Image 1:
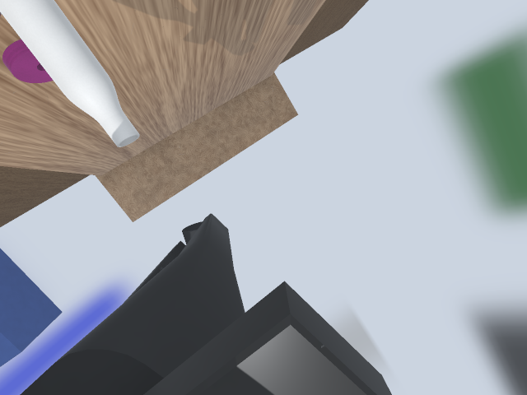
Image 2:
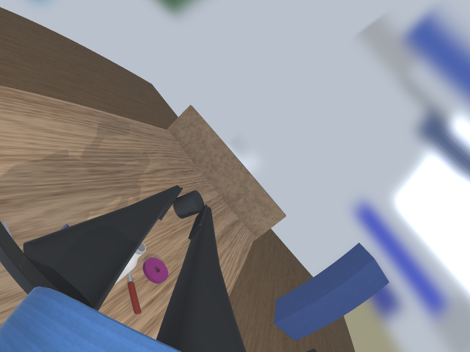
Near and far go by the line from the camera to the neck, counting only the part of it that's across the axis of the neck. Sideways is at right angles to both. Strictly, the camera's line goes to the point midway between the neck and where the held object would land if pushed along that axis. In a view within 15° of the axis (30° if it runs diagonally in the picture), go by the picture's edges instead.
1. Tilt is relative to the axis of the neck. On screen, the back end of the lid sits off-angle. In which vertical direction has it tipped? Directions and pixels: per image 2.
Down
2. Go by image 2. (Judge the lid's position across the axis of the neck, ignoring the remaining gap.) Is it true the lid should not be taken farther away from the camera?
Yes
